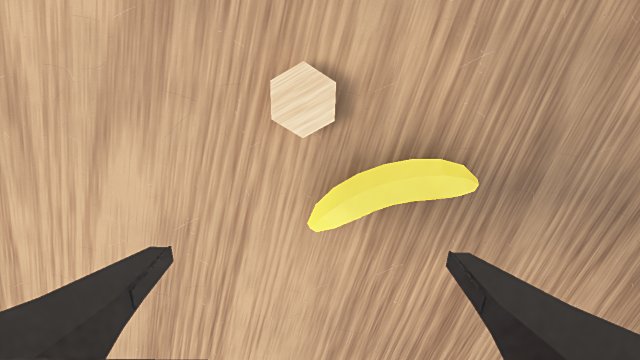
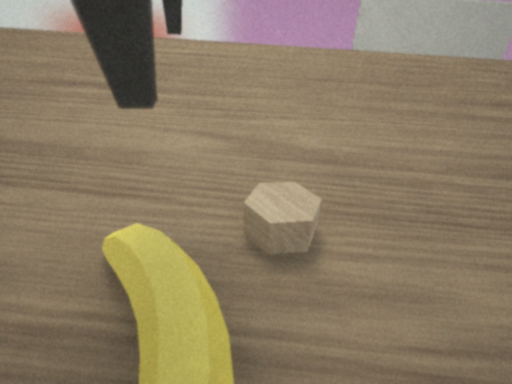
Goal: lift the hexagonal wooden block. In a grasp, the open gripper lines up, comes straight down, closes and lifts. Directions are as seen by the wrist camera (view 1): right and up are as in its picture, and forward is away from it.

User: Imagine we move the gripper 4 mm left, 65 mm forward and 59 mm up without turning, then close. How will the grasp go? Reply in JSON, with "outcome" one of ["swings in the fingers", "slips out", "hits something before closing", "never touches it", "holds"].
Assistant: {"outcome": "slips out"}

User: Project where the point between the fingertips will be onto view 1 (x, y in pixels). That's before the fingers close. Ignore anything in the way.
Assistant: (308, 130)

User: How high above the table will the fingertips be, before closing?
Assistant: 9 mm
